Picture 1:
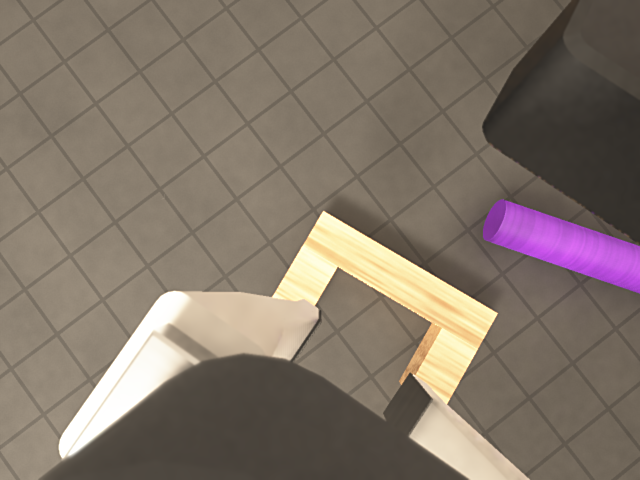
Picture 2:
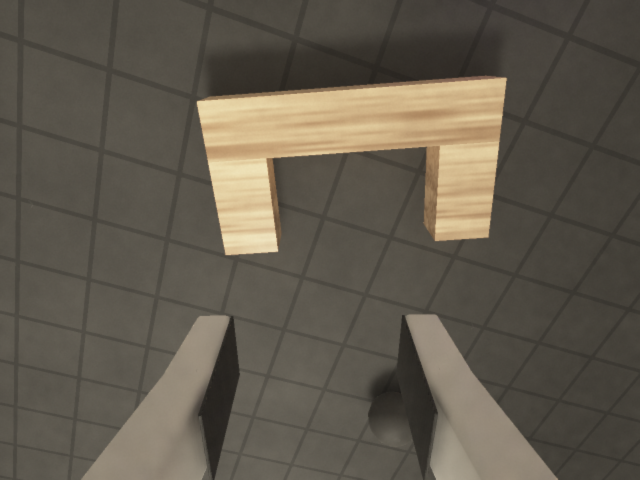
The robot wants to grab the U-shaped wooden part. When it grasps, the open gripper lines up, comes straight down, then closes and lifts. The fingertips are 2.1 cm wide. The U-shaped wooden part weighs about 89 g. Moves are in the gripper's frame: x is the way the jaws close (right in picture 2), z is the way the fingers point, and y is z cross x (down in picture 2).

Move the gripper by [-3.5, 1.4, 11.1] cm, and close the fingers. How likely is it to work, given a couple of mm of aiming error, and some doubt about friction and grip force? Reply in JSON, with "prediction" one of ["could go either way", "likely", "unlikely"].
{"prediction": "likely"}

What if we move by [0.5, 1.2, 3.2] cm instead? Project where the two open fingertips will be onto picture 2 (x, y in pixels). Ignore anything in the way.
[269, 313] and [394, 313]

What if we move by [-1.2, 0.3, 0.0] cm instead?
[195, 353] and [356, 352]

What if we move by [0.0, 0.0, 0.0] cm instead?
[236, 346] and [399, 345]

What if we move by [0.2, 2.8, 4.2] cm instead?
[267, 334] and [380, 333]

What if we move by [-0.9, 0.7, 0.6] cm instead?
[214, 352] and [365, 351]
